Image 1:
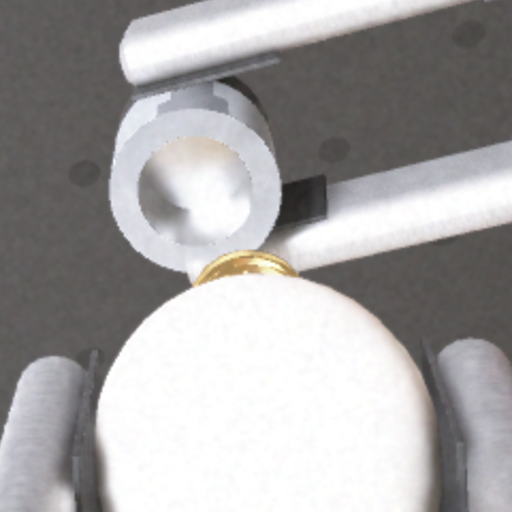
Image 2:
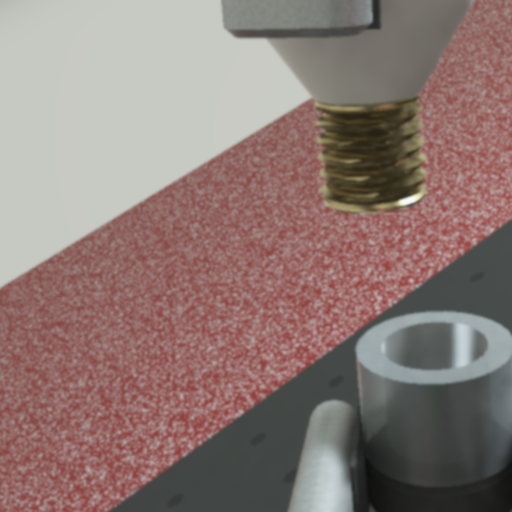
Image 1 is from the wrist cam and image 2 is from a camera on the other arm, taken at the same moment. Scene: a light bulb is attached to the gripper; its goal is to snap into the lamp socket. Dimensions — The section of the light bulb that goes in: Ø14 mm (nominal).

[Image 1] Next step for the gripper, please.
Shift the light bulb 5.7 mm left and 5.6 mm closer to the camera. Then guide it straight in.
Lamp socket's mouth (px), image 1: [195, 191]
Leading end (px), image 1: [249, 304]
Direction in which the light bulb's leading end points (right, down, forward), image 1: [0.07, -0.16, 0.98]
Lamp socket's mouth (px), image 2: [434, 344]
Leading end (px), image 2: [374, 198]
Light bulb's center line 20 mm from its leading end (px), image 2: [363, 45]
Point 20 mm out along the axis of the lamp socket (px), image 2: [426, 208]
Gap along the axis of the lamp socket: 23.2 mm
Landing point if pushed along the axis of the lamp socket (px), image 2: [386, 361]
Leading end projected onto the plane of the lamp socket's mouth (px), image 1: [241, 230]
